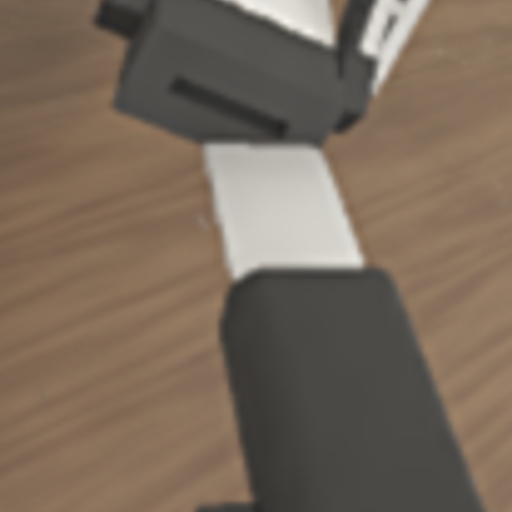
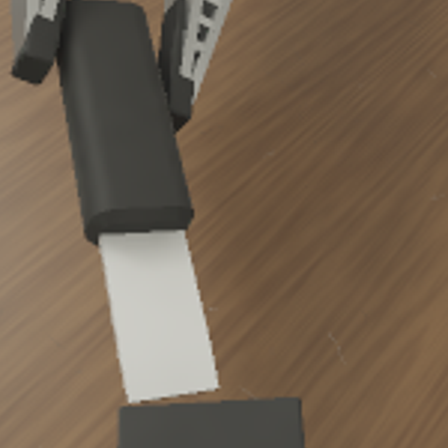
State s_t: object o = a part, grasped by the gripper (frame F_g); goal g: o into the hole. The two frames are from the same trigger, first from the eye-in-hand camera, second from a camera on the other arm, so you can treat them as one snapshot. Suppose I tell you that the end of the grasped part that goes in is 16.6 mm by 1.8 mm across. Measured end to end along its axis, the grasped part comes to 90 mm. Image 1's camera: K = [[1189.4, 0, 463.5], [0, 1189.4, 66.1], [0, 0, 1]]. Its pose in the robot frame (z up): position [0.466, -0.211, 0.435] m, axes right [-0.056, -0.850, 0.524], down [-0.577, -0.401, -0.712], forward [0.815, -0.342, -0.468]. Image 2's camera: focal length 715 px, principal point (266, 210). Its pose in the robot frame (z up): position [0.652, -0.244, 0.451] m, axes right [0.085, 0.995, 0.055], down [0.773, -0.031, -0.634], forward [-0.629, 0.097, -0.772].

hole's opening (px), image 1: (229, 108)
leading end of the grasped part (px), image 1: (261, 148)
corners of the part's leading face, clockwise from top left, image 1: (204, 143), (317, 148), (316, 153), (203, 148)
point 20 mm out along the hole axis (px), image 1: (226, 181)
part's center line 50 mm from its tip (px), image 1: (338, 410)
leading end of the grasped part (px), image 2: (174, 396)
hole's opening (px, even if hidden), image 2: (210, 411)
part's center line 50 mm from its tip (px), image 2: (126, 159)
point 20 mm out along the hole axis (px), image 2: (206, 301)
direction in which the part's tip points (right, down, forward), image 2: [0.26, 0.85, -0.45]
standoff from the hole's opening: 0.4 cm
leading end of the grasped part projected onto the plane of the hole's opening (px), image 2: (175, 416)
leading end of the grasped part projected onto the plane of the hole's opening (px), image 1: (261, 136)

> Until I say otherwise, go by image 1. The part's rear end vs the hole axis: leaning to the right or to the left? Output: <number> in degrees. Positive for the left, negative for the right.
-9

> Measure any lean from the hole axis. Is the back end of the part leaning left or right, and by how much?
Right, 9°

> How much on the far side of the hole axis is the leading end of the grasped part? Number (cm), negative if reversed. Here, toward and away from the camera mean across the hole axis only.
0.5

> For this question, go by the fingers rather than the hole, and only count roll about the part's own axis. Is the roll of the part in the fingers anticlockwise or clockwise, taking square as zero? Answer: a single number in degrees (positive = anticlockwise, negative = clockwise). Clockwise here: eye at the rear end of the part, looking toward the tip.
-15

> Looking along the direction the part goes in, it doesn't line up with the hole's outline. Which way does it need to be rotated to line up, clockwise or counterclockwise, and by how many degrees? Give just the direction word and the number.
clockwise 17

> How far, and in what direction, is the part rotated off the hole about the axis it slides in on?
17 degrees counterclockwise

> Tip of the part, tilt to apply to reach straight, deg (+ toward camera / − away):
-5°

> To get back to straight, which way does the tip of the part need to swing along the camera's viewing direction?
Away from the camera

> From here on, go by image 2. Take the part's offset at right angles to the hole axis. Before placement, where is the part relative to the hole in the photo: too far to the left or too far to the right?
It's too far to the left.

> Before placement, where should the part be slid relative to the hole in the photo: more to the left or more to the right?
It should be slid more to the right.

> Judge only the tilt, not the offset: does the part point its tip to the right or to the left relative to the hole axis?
right

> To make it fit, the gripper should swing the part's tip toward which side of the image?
Left
